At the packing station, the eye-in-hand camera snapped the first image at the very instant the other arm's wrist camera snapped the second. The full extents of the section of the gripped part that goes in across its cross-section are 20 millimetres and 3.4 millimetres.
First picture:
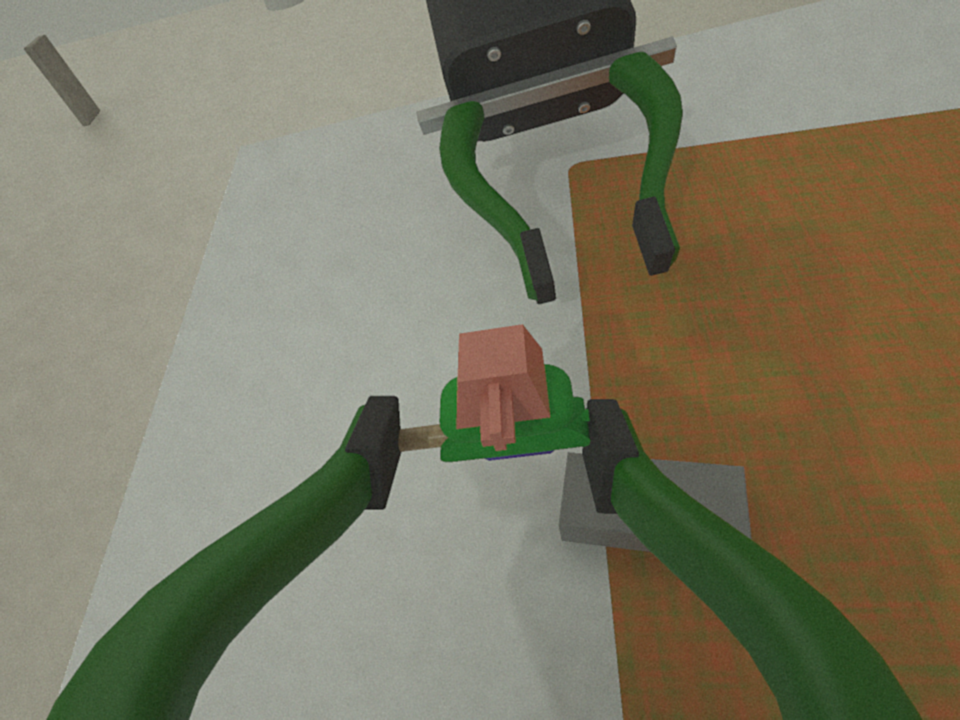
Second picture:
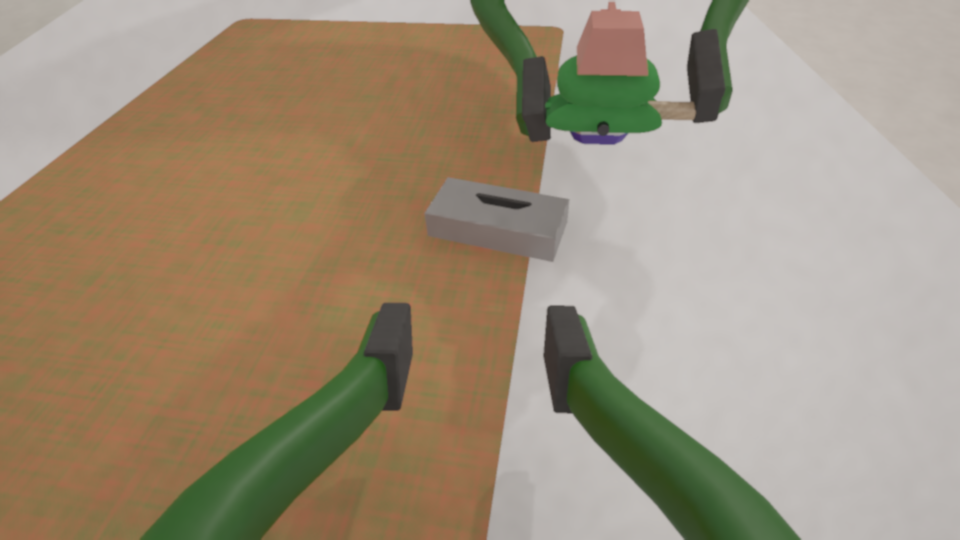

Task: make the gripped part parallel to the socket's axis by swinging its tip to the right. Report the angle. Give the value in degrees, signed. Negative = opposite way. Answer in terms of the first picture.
0
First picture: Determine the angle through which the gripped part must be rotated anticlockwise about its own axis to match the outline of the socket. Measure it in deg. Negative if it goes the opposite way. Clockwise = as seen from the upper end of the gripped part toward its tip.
-13
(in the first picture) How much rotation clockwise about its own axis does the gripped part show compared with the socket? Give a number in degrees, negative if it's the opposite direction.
-13
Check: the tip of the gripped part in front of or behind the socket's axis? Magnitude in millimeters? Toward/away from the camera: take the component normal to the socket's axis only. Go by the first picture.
behind, 1.3 mm
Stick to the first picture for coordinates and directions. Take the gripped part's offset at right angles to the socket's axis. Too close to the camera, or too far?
Too far.
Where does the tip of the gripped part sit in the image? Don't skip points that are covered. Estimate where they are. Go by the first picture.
(519, 452)
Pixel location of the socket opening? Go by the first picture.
(647, 502)
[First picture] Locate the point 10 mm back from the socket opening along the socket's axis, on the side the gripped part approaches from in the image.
(649, 485)
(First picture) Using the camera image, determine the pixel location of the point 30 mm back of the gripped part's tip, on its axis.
(499, 379)
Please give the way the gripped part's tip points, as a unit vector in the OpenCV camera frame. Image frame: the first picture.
[0.18, 0.64, 0.75]
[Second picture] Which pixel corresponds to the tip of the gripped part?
(598, 142)
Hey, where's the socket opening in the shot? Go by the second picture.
(502, 202)
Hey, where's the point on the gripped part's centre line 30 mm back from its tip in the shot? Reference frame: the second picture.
(612, 50)
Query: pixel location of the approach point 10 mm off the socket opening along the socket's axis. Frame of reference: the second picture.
(501, 180)
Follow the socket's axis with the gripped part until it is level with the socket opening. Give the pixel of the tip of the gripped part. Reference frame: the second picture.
(588, 210)
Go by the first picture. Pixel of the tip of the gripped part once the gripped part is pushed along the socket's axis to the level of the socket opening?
(533, 503)
